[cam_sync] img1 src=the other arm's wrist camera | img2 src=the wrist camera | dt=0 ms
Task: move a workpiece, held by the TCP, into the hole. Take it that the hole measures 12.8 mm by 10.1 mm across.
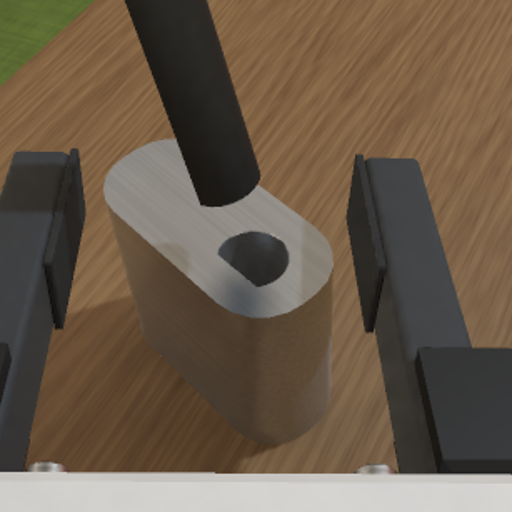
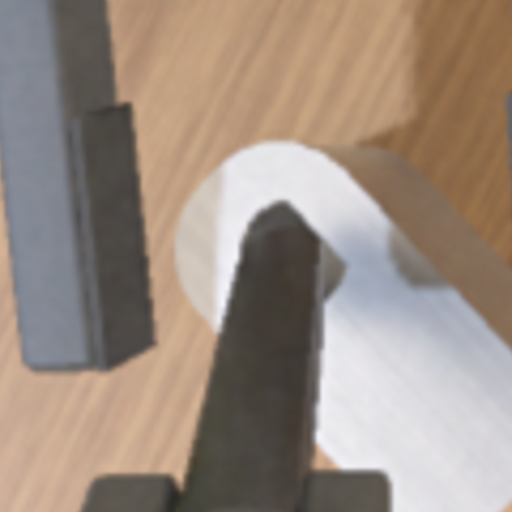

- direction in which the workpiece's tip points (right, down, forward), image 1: [0.26, 0.77, 0.58]
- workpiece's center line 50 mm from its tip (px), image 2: (270, 419)
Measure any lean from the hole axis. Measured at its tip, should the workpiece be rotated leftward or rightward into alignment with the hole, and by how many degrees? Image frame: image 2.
Rightward, 12°
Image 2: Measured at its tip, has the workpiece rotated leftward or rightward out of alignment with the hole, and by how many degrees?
Leftward, 12°
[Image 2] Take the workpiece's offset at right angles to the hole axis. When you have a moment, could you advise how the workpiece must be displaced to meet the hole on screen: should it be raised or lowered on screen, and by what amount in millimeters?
Raised, 2 mm
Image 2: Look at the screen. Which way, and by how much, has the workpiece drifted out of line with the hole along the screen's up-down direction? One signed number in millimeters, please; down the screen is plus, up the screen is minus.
+2 mm
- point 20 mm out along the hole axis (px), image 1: (245, 178)
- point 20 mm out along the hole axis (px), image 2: (248, 261)
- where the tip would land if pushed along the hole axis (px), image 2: (324, 275)
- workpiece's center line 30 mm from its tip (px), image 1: (167, 19)
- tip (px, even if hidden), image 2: (290, 281)
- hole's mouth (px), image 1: (252, 258)
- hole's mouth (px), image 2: (293, 254)
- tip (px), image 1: (225, 186)
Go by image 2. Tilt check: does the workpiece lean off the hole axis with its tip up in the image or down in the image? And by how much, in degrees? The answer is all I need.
up, 11 degrees
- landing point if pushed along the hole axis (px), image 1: (232, 248)
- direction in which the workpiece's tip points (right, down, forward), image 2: [0.07, -0.34, 0.94]
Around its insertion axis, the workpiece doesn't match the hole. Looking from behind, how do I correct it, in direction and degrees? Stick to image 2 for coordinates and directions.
Counter-clockwise by 43°
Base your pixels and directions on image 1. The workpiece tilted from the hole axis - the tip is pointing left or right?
right
